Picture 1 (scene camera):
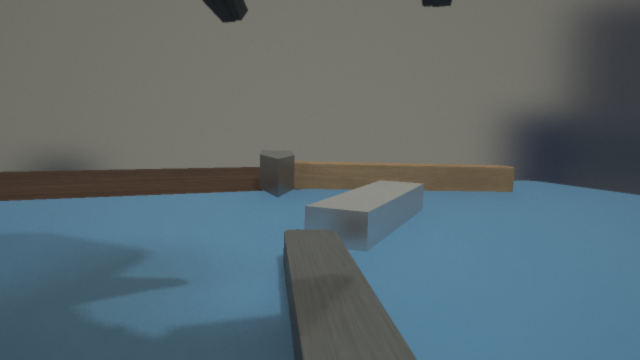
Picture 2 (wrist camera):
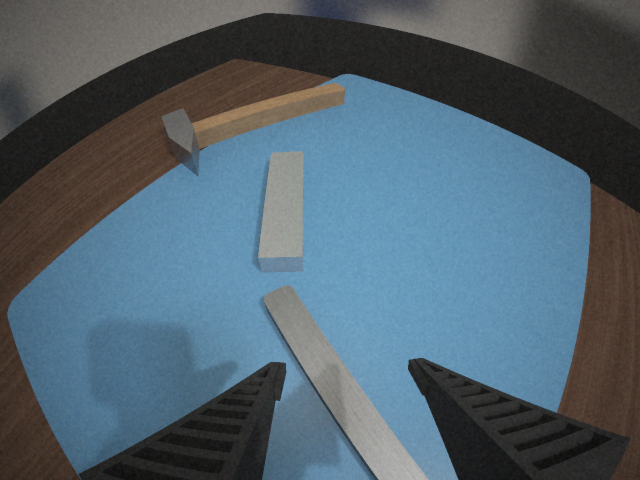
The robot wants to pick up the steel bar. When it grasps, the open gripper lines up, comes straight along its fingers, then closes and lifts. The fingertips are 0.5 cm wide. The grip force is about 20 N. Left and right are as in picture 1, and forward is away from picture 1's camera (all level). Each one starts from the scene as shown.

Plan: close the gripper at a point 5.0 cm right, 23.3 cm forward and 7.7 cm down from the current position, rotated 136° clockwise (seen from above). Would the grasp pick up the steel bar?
No.

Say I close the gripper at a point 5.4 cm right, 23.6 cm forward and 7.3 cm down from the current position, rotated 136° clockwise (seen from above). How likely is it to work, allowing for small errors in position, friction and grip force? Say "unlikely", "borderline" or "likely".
unlikely

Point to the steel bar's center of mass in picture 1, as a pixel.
[374, 208]

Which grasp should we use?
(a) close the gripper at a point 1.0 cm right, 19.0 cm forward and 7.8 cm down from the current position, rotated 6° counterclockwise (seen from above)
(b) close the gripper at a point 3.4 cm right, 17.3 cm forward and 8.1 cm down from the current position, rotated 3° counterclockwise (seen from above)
(b)

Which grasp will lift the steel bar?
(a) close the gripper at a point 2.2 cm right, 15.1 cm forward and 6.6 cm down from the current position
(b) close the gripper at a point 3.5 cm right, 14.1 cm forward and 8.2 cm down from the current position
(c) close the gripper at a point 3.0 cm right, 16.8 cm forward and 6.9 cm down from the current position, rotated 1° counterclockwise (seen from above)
(c)

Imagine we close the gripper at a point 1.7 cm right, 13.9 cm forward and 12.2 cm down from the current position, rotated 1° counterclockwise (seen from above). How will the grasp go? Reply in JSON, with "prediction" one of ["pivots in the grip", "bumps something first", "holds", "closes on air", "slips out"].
{"prediction": "bumps something first"}
